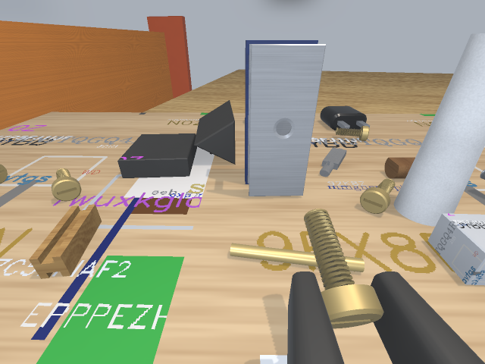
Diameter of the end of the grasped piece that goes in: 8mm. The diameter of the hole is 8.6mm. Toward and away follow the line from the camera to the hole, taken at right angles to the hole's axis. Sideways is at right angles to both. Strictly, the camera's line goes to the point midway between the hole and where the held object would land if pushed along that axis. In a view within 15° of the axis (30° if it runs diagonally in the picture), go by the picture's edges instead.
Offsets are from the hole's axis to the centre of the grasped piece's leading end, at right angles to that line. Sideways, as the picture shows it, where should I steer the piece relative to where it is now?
Further right
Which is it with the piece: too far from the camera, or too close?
Too far from the camera, 4.4 mm.
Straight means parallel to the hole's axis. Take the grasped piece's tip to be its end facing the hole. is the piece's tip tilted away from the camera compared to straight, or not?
no
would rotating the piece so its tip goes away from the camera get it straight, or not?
yes
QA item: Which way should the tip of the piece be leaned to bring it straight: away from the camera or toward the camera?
The tip should be leaned 16° away from the camera.
